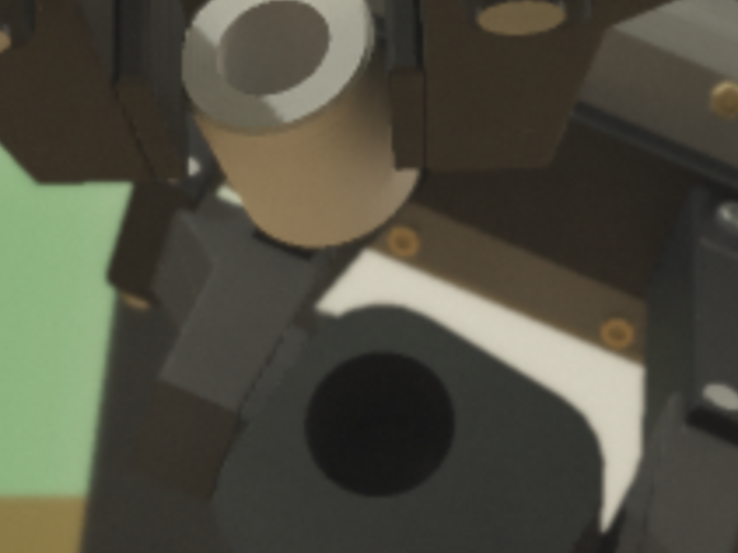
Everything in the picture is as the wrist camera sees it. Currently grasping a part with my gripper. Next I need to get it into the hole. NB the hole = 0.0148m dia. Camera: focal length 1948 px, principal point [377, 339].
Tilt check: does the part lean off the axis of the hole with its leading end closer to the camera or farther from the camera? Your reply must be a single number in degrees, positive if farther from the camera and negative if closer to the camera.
-13

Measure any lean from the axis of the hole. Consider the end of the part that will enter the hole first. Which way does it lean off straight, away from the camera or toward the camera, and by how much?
Toward the camera, 13°

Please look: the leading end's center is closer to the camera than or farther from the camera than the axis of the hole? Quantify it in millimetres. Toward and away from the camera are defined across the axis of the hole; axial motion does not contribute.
farther, 5.8 mm

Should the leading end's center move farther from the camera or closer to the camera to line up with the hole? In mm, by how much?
closer, 5.8 mm

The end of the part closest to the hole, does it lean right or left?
It leans right.

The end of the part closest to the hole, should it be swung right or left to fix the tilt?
It should be swung left.
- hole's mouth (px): [379, 423]
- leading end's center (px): [329, 165]
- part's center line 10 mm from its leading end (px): [292, 88]
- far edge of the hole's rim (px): [356, 355]
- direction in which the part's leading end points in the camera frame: [0.24, 0.47, 0.85]
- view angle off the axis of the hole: 17 deg
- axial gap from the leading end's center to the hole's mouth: 48.2 mm
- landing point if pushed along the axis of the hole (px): [389, 360]
